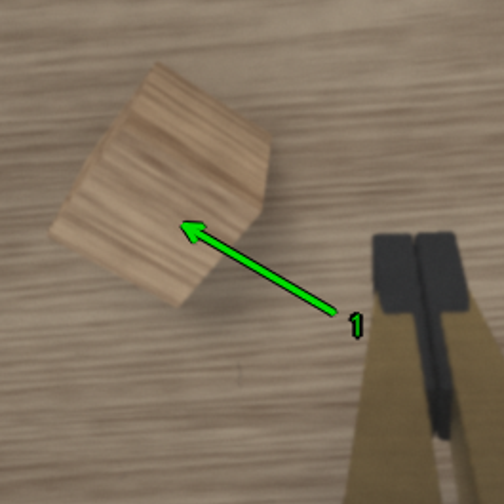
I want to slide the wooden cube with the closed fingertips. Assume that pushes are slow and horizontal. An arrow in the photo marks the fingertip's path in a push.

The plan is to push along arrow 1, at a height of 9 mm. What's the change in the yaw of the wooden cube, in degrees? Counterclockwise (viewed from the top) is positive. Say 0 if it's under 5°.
-24

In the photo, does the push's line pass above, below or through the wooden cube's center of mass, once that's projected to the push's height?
Below it

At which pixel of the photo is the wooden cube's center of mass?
[167, 181]

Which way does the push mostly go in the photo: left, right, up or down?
left

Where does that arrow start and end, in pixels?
From [333, 312] to [185, 225]
